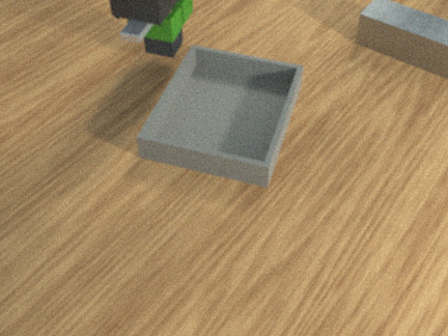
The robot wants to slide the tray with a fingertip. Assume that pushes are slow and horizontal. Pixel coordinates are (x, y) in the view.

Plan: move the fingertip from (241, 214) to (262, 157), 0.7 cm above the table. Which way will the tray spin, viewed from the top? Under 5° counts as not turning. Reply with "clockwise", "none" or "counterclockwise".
counterclockwise
